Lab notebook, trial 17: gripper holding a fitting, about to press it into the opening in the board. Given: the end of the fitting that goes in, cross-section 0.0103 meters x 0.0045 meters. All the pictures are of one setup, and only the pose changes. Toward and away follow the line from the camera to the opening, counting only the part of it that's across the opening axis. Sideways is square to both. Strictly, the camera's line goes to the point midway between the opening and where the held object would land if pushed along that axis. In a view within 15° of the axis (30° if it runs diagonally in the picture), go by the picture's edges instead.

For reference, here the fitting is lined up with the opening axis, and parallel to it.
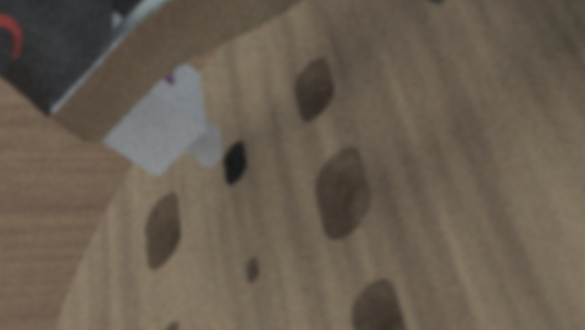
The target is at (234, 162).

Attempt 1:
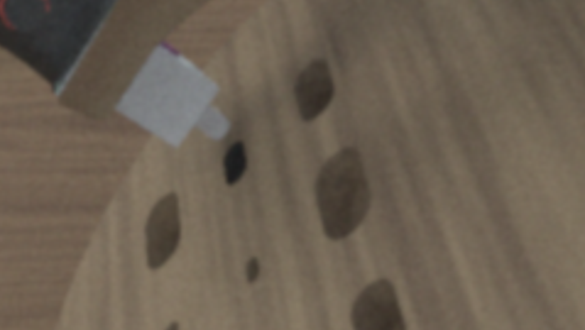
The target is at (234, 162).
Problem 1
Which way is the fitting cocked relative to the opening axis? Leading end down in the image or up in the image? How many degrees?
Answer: 1.4° up

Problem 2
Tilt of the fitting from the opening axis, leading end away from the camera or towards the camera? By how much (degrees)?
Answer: 1.7° away

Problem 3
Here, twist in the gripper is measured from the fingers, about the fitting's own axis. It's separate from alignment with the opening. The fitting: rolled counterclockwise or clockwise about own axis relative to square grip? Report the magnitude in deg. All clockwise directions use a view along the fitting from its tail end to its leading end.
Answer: 20.1° counterclockwise
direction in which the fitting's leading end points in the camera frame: [0.79, 0.46, 0.41]

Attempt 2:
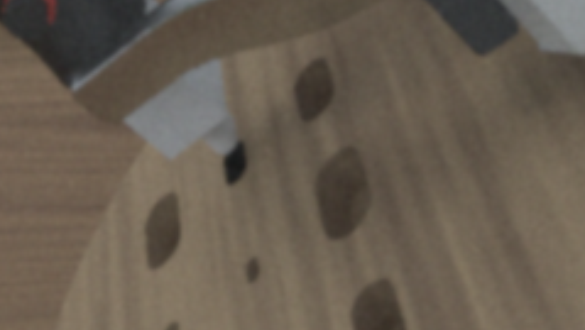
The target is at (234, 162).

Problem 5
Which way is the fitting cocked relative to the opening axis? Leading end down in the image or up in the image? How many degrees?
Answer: 5.3° down

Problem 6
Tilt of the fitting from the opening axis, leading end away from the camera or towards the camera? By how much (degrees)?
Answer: 3.1° away

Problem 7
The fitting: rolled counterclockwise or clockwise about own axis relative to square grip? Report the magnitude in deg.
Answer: 4.6° counterclockwise
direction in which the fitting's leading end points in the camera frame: [0.71, 0.55, 0.44]

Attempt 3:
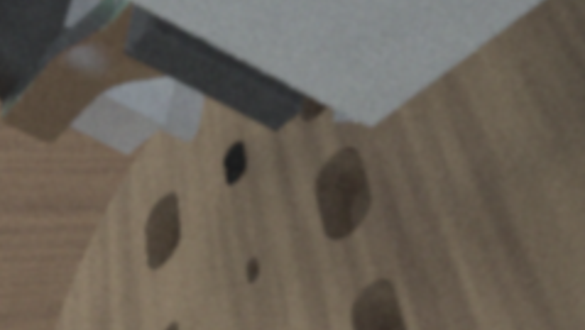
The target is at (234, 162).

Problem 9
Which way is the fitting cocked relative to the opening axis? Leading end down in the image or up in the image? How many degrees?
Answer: 7.2° up

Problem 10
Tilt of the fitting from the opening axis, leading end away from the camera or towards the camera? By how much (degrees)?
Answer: 3.1° towards

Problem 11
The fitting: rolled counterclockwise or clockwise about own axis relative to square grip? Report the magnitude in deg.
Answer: 6.3° clockwise
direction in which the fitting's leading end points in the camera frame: [0.86, 0.40, 0.32]

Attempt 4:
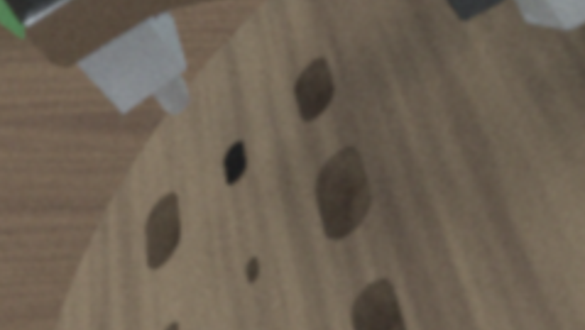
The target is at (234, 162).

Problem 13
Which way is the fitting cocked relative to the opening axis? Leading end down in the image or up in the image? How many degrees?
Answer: 11.8° down

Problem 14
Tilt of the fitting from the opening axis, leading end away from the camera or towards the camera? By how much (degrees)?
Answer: 5.9° away
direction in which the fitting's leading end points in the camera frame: [0.62, 0.61, 0.49]

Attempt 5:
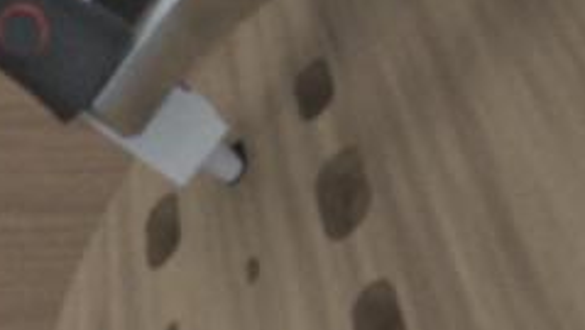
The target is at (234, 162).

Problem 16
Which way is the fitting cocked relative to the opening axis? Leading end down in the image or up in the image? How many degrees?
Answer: 1.0° down

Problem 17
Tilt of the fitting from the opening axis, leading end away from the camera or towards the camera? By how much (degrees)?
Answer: 5.3° towards

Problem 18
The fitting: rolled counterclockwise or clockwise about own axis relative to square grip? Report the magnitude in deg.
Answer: 0.0°
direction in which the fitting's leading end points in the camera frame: [0.79, 0.53, 0.30]
